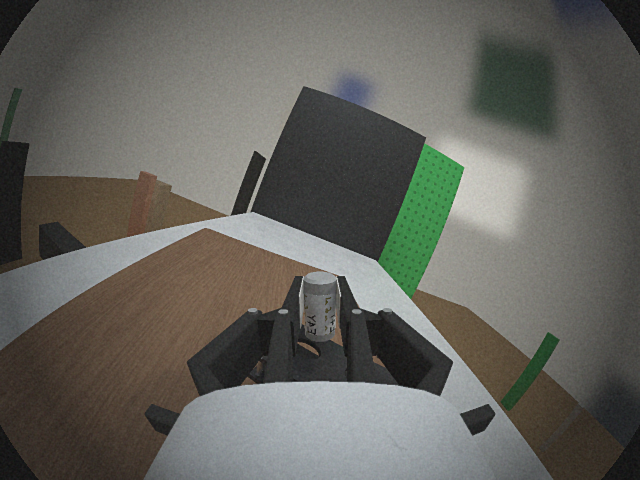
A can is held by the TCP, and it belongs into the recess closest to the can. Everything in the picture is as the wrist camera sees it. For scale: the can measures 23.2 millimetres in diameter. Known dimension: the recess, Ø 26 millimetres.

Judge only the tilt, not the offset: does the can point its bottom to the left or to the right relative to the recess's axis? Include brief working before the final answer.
Bottom at (319, 335)
30 mm back along its center line: (319, 301)
If it were straight, that would be at (335, 303)
The difference has a component of 14.8 px to the left
At about 1.37 px/mm, that's 14.8 / 1.37 = 10.8 mm
Its tail end leans asin(10.8 / 30) = 21° that way, so its bottom points to the right
So: right

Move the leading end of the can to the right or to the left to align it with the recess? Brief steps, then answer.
Bottom at (319, 335), recess at (305, 348)
Gap along the axis ≈ 15.1 mm
Pushed straight in, it lands at (313, 349)
Its miss has a component of 6.7 px to the right
Scale that way ≈ 1.25 px/mm
Offset = 6.7 / 1.25 = 5.4 mm
So: left
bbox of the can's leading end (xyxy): [307, 328, 332, 342]
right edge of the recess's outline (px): (320, 355)
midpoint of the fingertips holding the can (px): (319, 290)
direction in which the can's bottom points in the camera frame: [0.00, 0.98, 0.17]
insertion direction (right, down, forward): [-0.37, 0.92, 0.15]
